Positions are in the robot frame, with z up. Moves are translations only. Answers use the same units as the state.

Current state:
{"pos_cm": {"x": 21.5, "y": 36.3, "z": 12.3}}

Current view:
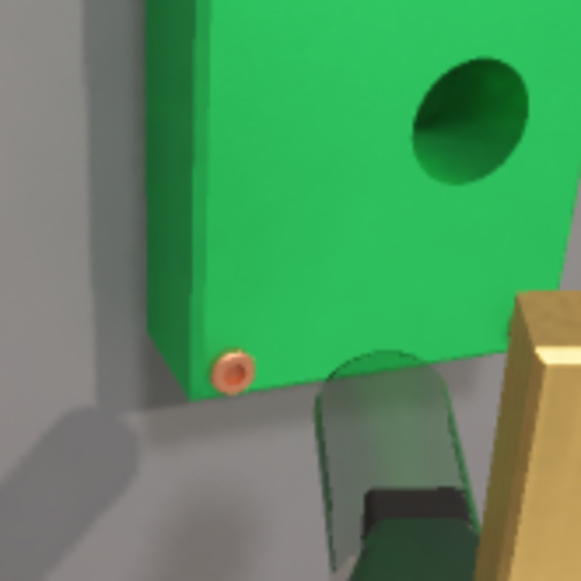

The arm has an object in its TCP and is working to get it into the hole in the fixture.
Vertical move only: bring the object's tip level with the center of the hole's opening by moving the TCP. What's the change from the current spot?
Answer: {"x": 0.0, "y": 0.0, "z": -3.3}
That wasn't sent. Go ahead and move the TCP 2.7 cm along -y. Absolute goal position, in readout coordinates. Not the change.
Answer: {"x": 21.5, "y": 33.6, "z": 12.3}
